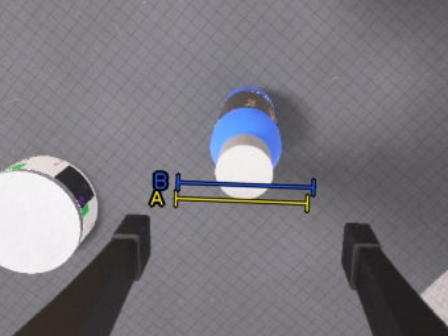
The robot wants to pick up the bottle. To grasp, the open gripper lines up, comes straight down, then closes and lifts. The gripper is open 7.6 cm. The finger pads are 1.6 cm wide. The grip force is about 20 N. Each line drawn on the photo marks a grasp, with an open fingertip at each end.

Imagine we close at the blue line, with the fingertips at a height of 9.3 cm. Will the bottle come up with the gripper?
No.
